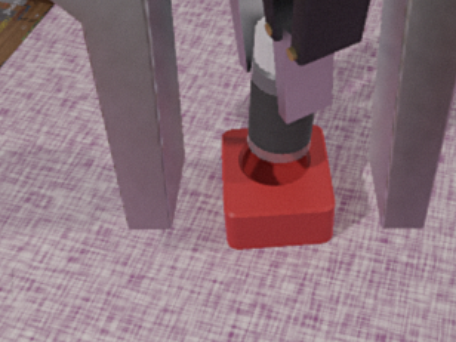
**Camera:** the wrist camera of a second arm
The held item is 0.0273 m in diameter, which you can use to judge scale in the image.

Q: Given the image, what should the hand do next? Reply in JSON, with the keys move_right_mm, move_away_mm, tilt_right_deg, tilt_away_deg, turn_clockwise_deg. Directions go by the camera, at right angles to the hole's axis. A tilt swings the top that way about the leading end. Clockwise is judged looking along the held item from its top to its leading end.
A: {"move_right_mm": -1.8, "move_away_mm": 1.2, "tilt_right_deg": -4, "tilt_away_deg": -4, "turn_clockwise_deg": 0}

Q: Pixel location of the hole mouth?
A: (274, 158)

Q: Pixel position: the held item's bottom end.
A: (278, 144)

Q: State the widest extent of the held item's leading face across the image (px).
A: 53 px

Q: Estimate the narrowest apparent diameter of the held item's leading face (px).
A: 36 px

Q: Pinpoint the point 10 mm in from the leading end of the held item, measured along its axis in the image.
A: (280, 127)

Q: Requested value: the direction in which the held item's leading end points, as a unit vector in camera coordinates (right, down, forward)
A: [-0.10, 0.72, 0.68]

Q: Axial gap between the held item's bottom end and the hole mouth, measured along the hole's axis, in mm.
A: 10.4 mm

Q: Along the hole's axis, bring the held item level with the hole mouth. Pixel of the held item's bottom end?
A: (278, 160)

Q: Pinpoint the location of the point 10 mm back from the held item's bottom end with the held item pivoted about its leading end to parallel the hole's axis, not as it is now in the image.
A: (278, 128)
